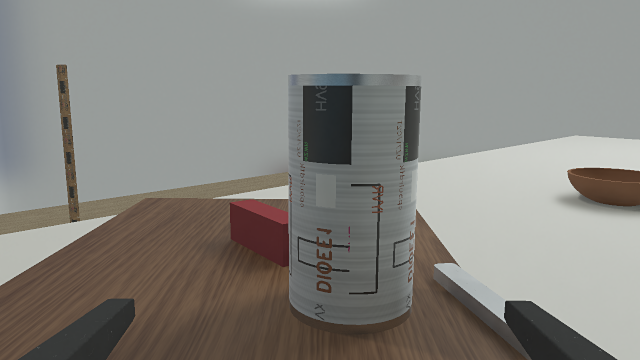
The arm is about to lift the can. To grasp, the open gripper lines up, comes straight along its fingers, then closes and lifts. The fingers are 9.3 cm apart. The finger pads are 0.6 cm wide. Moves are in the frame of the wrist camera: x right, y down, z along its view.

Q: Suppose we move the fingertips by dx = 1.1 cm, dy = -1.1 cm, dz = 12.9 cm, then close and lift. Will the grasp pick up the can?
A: Yes
